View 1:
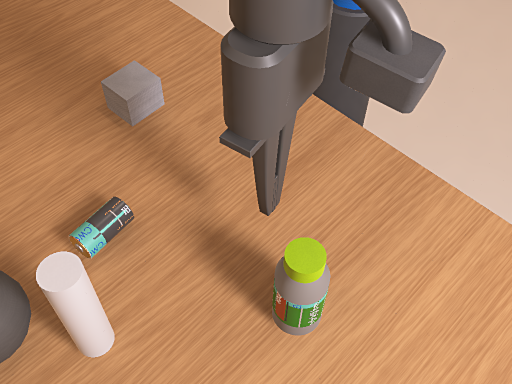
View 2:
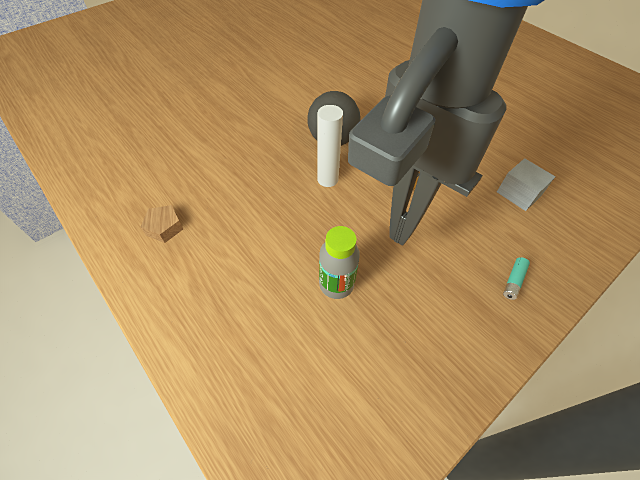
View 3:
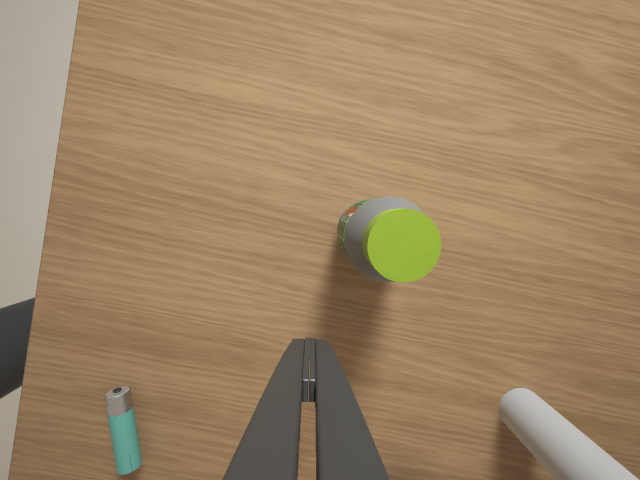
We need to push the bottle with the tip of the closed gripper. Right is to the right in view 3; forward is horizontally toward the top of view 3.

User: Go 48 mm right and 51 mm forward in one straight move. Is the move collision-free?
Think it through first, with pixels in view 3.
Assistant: Path of the gripper's tip: (309, 346) to (416, 235)
Height above the table: 61 mm to 61 mm
After 37 mm, a finger hits the bottle at (380, 280).
Answer: No.
